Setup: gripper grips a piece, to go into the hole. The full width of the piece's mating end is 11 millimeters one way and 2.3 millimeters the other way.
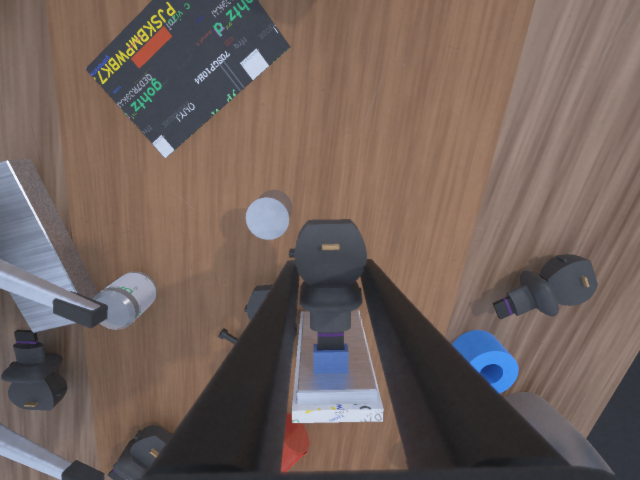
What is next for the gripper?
It's lined up and straight, so push it straight in.

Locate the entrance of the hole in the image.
[330, 347]

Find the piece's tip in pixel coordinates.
[330, 347]

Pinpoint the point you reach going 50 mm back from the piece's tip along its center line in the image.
[329, 234]

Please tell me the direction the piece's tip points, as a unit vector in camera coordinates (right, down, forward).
[0.02, 0.95, 0.30]

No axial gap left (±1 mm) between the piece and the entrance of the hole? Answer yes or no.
yes

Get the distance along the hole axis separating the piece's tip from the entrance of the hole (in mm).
0.2 mm

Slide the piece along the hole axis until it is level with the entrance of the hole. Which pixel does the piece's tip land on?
[330, 347]
